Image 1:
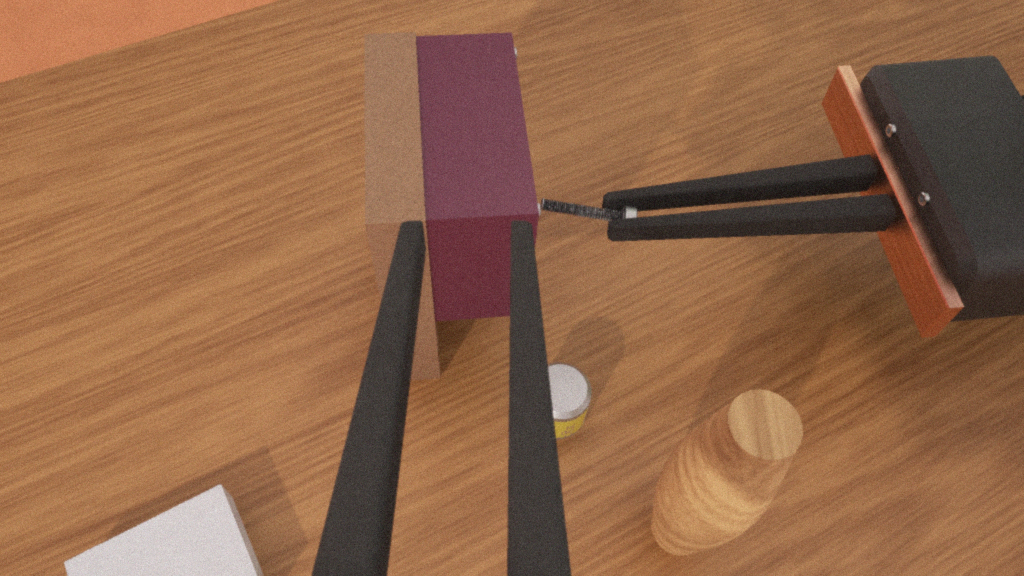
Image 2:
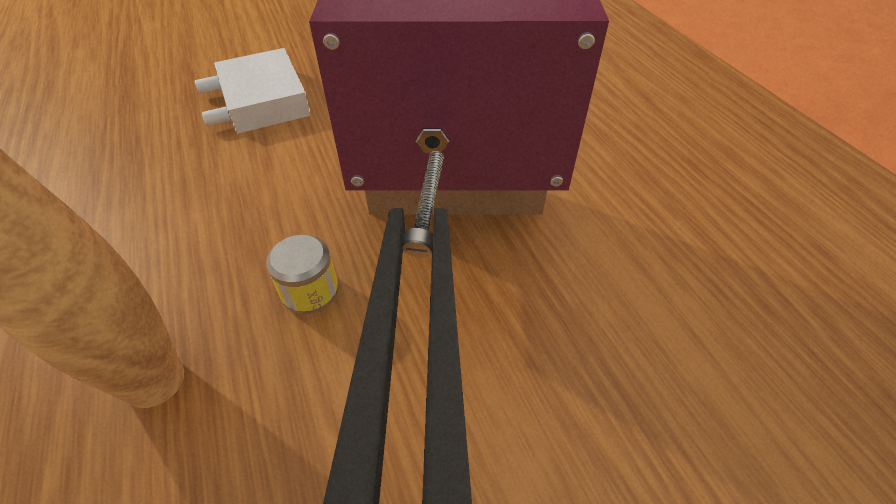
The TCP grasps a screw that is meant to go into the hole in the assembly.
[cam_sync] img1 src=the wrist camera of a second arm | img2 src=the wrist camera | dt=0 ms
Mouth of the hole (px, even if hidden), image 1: (524, 208)
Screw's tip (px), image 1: (541, 204)
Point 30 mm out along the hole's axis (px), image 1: (600, 203)
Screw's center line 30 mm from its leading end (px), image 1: (615, 216)
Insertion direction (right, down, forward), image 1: [-0.99, 0.07, -0.09]
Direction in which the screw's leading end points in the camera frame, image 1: [-0.98, -0.14, -0.15]
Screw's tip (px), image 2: (436, 155)
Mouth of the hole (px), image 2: (432, 142)
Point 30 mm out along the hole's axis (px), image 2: (429, 203)
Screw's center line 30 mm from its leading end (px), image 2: (421, 229)
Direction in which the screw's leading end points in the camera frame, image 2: [0.15, -0.85, 0.51]
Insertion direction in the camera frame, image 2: [0.01, -0.76, 0.65]
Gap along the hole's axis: 0.0069 m
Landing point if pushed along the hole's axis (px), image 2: (437, 142)
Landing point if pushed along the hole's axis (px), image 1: (523, 205)
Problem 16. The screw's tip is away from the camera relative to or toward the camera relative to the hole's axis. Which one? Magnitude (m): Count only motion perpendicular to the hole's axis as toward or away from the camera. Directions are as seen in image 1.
Away, 0.0011 m
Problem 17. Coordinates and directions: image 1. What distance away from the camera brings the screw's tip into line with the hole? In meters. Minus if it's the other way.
-0.0011
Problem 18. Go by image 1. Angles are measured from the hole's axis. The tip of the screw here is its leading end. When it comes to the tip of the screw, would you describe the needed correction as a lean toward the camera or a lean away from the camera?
Away
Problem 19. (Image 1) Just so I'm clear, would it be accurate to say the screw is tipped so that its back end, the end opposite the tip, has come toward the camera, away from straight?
No
